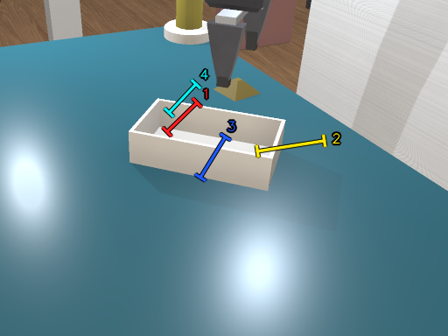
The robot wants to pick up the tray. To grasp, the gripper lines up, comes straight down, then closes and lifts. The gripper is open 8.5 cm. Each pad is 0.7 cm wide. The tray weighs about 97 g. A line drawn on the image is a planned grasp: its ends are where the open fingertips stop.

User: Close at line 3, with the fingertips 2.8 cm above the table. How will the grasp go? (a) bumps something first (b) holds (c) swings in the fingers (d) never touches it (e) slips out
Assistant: b
